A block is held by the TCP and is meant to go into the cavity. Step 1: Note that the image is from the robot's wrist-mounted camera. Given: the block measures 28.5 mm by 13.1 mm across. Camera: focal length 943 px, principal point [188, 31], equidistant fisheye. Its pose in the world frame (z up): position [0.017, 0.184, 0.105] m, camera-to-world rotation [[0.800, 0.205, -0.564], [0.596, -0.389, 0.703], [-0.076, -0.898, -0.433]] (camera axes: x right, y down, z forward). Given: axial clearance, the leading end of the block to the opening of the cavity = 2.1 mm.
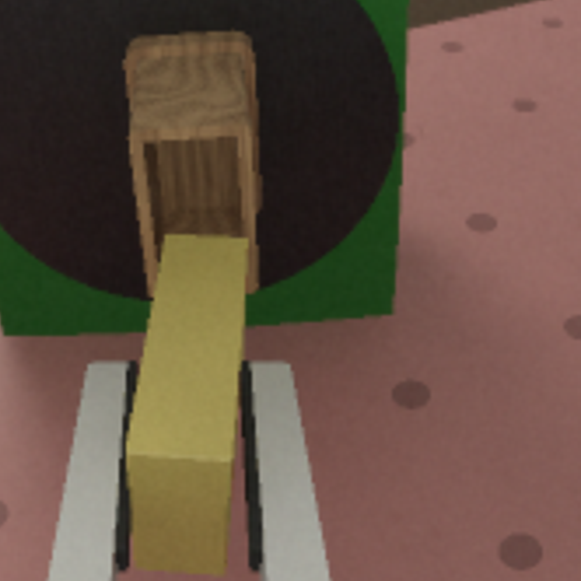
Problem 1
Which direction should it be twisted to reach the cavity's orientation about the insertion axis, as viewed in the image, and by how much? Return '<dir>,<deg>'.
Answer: counterclockwise,4

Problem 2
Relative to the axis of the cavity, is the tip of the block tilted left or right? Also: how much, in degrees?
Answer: Right, 5°

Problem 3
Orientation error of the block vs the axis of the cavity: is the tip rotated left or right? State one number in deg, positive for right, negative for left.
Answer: 5

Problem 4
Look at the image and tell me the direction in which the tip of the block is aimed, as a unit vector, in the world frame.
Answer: [-0.52, 0.85, 0.00]

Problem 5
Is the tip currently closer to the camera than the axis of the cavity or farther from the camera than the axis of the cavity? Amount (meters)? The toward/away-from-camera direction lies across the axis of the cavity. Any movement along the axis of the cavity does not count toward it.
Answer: Farther, 0.0160 m

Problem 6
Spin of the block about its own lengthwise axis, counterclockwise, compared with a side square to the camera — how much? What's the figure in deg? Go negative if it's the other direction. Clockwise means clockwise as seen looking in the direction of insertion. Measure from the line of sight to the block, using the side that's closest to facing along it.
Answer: 4

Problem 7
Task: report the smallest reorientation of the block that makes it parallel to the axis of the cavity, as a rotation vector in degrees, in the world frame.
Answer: [0, 0, 5]

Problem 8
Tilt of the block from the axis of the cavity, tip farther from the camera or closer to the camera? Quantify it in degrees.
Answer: 0°

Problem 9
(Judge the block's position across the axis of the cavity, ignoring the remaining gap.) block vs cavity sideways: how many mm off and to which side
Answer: 1.2 mm, right

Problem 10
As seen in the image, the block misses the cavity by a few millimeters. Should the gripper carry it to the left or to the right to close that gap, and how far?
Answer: To the left, 1.2 mm
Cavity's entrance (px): [196, 217]
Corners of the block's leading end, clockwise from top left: [165, 232], [248, 236], [242, 361], [168, 357]
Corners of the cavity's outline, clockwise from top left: [142, 142], [237, 135], [246, 284], [160, 289]
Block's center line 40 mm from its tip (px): [182, 492]
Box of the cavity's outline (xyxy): [142, 135, 246, 289]
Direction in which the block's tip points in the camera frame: [0.09, -0.44, 0.90]
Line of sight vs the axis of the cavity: 37°
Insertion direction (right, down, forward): [0.00, -0.43, 0.90]
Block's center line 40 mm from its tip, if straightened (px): [210, 492]
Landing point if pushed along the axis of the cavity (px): [205, 292]
